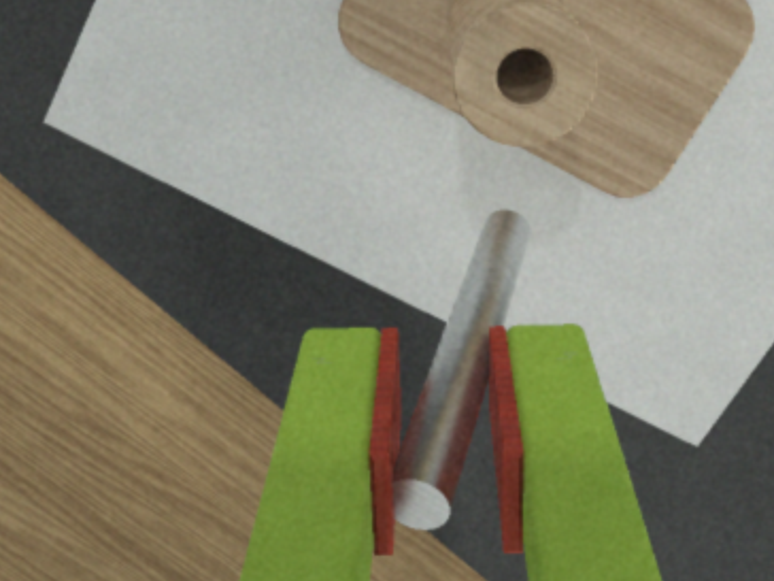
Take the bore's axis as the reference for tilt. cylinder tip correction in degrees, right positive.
-16
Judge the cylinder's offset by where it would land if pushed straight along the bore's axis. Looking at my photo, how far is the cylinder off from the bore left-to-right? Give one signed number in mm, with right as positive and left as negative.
-8.3 mm
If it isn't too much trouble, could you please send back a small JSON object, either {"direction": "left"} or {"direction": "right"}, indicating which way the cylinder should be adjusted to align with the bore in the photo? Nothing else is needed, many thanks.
{"direction": "right"}
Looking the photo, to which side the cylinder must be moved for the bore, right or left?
Right
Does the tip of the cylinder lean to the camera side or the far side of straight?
It leans to the camera side, by 8°.
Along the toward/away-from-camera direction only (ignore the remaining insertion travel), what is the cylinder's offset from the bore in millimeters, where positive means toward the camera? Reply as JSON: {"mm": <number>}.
{"mm": -18.0}
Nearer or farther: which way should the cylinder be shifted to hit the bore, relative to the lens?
Nearer
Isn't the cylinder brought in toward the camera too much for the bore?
No
